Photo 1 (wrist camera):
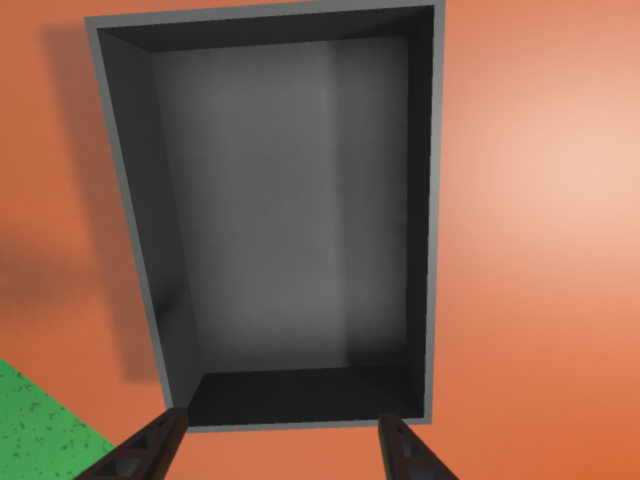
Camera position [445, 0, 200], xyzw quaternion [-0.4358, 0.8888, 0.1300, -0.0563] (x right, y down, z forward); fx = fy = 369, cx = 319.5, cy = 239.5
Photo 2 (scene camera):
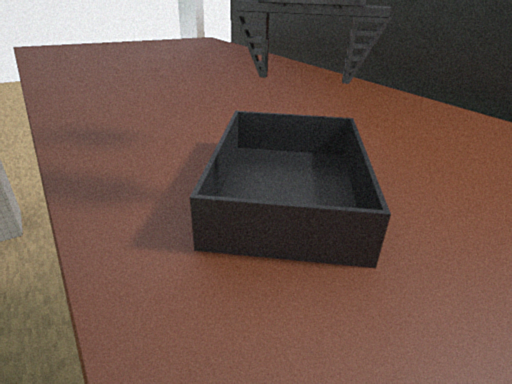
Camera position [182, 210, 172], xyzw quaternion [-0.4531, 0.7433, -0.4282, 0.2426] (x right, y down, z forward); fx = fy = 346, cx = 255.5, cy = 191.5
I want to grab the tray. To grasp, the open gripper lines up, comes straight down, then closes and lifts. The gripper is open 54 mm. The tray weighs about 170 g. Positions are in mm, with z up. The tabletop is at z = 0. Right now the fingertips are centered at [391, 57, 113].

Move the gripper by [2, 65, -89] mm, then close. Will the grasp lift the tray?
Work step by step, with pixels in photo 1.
Open fingertips: [157, 353] and [256, 356]
Their height above the table: 25 mm
Way in: clear.
The fingers overlap it by 21 mm from their tips.
Width at the pads: 4 mm
Once gripped, the pads press on it about 5° from head-on.
Weight: about 170 g
Center of mass: [290, 232], 90 mm horizontally from the middle of where it's gripped
The pads can hold that.
Answer: Yes.
